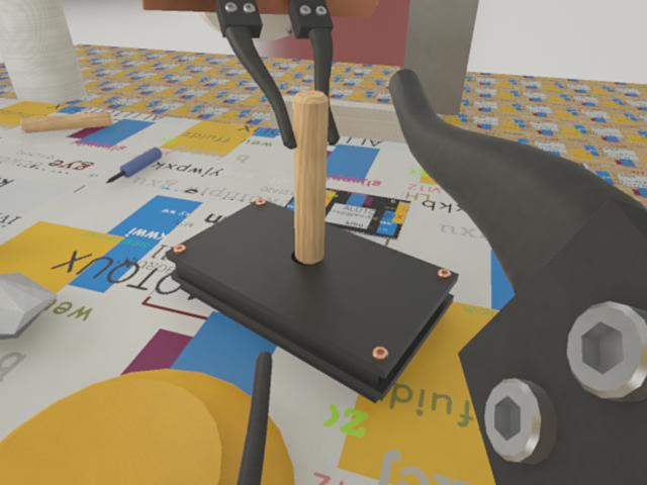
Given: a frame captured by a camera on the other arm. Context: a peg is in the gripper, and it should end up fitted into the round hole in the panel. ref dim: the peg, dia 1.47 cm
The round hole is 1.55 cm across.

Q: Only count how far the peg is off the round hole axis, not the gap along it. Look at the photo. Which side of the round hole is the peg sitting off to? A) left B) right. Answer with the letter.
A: B

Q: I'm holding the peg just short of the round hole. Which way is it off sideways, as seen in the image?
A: Right.

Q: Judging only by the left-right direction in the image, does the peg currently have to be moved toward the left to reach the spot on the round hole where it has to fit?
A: Yes

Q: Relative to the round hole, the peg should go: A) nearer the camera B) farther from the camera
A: B

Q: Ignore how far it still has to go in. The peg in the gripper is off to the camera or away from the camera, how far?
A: To the camera, 2.0 mm.
